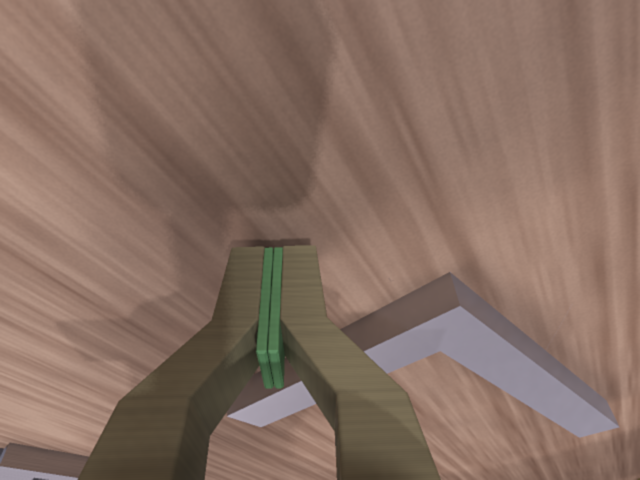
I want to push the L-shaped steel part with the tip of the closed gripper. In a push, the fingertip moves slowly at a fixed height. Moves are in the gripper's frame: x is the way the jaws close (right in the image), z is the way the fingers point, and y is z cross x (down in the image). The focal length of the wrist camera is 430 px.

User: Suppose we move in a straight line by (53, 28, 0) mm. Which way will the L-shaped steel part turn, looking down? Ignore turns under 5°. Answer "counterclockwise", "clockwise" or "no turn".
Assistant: clockwise
